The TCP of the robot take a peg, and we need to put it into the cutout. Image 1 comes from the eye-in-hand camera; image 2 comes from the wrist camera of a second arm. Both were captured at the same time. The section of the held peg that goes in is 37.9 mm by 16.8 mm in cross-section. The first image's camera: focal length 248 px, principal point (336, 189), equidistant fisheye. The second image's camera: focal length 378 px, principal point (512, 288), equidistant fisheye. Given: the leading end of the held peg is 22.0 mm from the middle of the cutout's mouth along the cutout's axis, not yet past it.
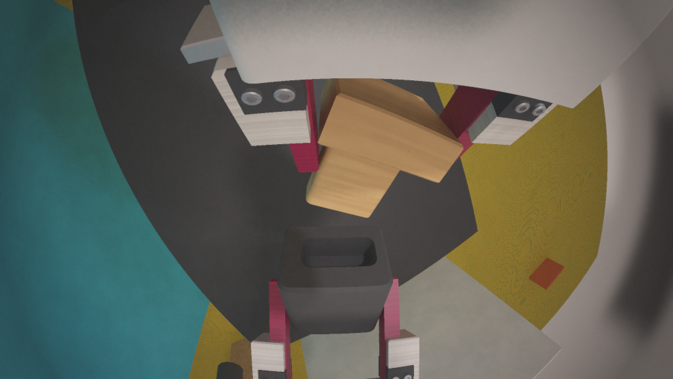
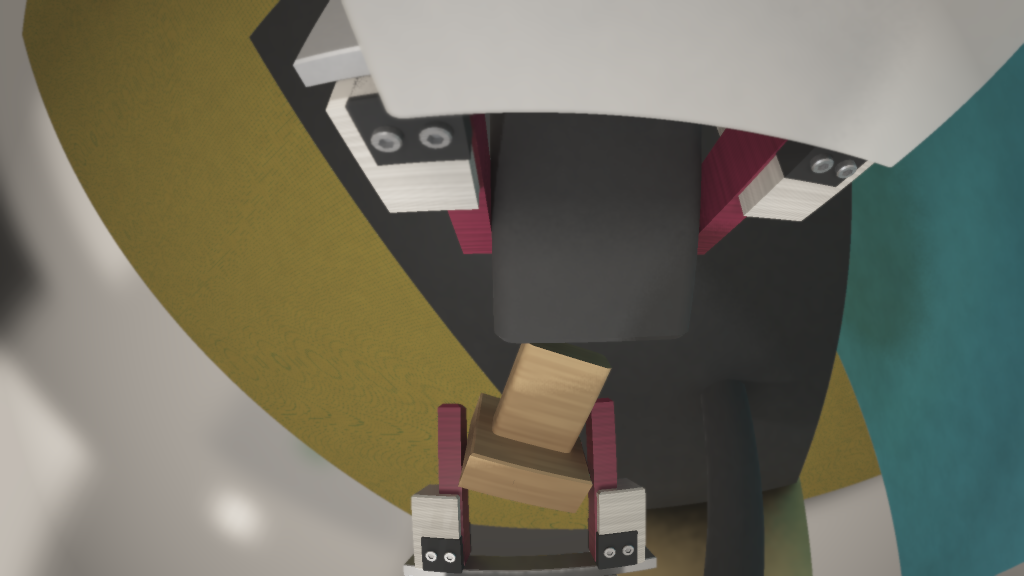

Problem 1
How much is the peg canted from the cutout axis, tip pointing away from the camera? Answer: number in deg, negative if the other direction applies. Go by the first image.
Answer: 2
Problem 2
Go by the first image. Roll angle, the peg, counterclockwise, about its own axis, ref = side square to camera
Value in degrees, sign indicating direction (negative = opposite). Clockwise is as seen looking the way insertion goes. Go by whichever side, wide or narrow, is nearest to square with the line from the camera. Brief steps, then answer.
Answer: Across its tip, its midline runs from (306, 192) to (368, 208)
Square to the camera, that would run from (309, 184) to (368, 216)
So it's rolled about 20° counterclockwise
Answer: 20
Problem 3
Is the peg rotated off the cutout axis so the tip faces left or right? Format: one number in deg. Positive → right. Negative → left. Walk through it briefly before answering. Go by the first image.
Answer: Tip at (338, 200)
50 mm back along its center line: (378, 124)
If it were straight, that would be at (341, 115)
The difference has a component of 37.1 px right
At about 2.2 px/mm, that's 37.1 / 2.2 = 16.9 mm
Its rear end leans asin(16.9 / 50) = 20° that way, so its tip points left
Answer: -20
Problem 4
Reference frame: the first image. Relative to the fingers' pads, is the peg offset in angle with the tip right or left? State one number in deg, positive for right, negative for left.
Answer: -21
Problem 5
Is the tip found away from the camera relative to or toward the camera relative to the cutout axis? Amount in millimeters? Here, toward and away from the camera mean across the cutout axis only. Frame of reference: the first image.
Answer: 18.9 mm away
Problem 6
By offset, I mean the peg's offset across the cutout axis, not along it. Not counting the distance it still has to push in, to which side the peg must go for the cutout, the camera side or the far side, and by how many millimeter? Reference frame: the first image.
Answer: To the camera side, 18.9 mm.
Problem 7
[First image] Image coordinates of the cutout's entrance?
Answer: (338, 251)
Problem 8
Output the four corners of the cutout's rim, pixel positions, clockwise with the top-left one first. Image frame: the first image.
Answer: (302, 237), (373, 236), (378, 265), (300, 267)
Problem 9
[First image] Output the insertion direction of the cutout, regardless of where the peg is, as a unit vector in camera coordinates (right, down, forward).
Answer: [-0.02, 0.80, 0.61]
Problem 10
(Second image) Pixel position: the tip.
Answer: (568, 349)
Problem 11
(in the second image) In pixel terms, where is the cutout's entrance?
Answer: (578, 315)
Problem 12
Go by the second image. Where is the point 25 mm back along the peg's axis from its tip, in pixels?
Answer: (547, 399)
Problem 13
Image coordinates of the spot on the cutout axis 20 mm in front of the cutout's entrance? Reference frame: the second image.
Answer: (575, 366)
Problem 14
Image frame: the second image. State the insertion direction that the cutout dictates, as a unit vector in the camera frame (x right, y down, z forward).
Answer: [-0.01, -0.96, -0.27]
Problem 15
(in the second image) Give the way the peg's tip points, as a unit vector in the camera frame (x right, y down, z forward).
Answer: [0.32, -0.92, -0.20]
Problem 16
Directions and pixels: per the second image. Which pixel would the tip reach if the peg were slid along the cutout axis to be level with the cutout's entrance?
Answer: (570, 299)
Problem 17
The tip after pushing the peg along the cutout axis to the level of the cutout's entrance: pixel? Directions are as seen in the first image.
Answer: (337, 227)
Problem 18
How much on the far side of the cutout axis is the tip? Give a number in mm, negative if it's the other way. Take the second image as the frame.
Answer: 18.7
